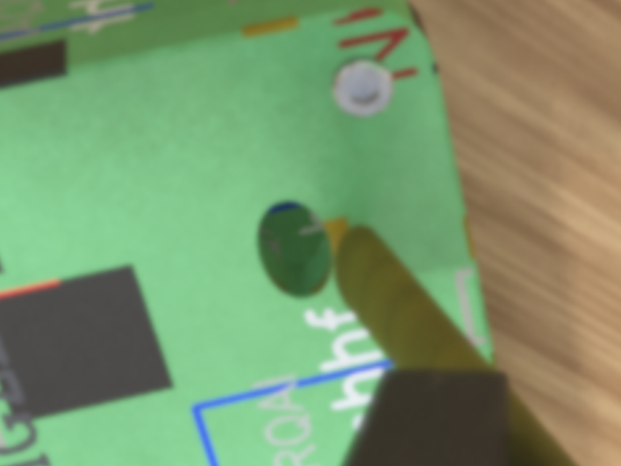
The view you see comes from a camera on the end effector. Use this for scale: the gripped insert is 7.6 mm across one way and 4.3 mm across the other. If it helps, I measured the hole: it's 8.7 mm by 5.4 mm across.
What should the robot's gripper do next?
Tilt the gripped insert's tail end 15° left, pivoting on its leading end. Roll it 5° counterclockwise, as seen from its tail end. Shift the gripped insert 4.5 mm left. Then push it straight in.

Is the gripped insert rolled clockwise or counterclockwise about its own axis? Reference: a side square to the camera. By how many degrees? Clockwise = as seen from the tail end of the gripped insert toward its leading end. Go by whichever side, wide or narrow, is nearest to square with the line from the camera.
26° clockwise
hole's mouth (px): [295, 250]
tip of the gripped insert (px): [361, 269]
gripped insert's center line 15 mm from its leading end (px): [443, 368]
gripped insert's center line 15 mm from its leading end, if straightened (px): [388, 388]
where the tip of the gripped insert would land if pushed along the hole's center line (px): [353, 235]
